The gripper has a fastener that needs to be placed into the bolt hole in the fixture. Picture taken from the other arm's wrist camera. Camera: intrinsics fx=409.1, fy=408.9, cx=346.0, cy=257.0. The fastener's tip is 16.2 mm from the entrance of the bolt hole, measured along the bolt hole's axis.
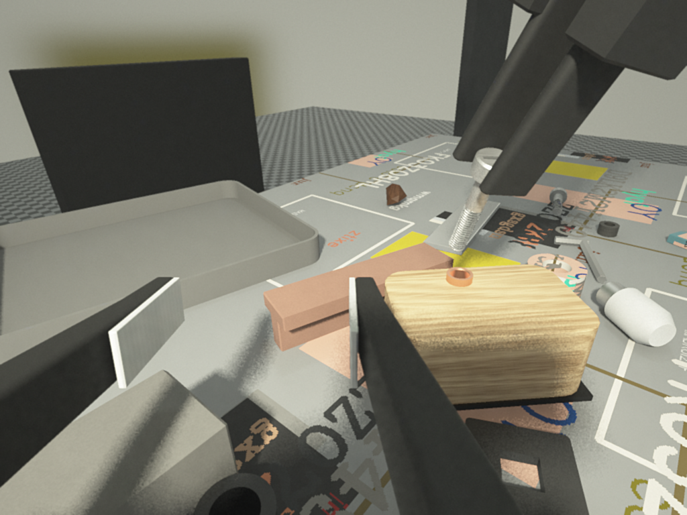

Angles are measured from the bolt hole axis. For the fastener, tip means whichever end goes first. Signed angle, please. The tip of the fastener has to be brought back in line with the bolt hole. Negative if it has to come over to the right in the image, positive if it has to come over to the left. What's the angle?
-12.7°

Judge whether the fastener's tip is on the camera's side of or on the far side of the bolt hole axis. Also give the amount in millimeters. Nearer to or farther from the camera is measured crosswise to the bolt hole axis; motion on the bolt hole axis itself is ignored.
Camera's side, 2.3 mm

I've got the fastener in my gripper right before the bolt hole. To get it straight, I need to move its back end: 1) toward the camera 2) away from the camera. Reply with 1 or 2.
2

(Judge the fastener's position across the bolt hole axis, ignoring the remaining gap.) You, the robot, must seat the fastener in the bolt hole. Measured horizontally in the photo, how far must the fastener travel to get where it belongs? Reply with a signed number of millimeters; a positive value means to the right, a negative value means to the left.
+3.1 mm
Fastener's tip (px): (456, 245)
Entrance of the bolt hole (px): (459, 273)
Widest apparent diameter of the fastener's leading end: 17 px
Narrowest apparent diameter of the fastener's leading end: 11 px
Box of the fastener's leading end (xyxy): [448, 239, 464, 251]
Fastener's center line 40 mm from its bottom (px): (487, 177)
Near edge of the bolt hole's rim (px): (459, 278)
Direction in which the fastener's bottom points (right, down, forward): [-0.10, 0.65, 0.75]
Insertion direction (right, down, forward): [0.02, 0.88, 0.47]
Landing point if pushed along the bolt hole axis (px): (453, 274)
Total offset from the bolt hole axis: 3.8 mm
